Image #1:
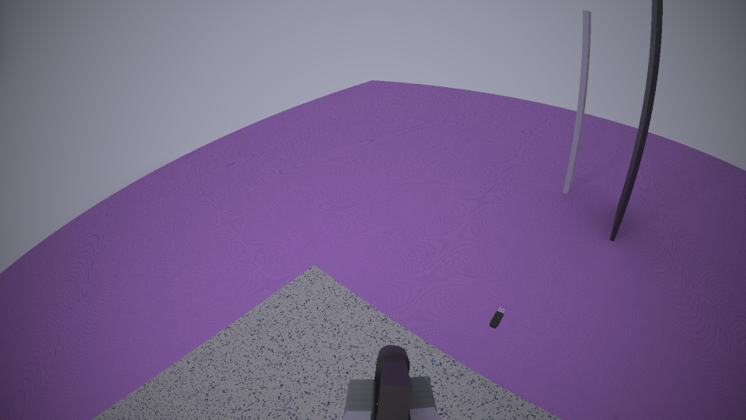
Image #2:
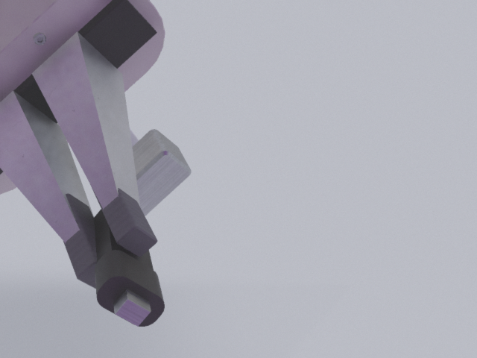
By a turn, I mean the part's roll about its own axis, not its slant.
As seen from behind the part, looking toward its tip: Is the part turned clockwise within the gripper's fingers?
yes
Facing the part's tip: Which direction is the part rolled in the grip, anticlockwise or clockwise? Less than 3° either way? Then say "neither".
anticlockwise
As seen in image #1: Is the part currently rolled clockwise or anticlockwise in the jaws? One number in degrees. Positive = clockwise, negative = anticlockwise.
+9
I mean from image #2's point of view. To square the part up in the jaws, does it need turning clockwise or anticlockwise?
clockwise
